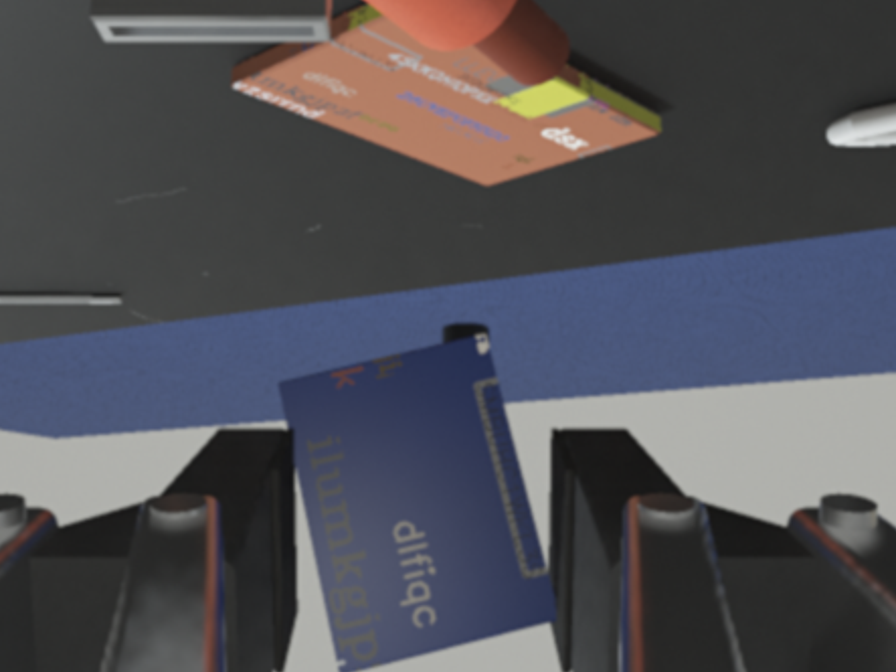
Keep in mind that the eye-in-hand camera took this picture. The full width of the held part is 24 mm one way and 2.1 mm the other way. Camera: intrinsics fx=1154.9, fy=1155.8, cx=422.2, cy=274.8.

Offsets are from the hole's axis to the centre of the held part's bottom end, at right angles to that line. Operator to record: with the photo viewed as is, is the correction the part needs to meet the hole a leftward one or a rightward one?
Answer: Leftward
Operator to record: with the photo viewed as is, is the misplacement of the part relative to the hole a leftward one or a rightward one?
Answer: Rightward
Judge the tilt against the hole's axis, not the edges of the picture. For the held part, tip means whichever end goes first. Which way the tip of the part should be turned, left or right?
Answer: It should be turned to the right.
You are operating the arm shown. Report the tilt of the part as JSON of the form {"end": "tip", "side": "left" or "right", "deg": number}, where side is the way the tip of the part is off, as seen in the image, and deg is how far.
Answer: {"end": "tip", "side": "left", "deg": 14}
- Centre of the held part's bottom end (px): (382, 359)
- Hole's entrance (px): (212, 31)
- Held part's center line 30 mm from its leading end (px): (446, 628)
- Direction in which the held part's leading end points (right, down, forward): [-0.24, -0.94, 0.26]
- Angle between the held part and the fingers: 66°
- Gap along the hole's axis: 39.7 mm
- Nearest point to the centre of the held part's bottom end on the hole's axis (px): (195, 355)
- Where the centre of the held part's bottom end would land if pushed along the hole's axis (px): (385, 39)
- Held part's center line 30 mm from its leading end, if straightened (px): (379, 636)
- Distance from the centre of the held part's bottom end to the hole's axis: 20.9 mm
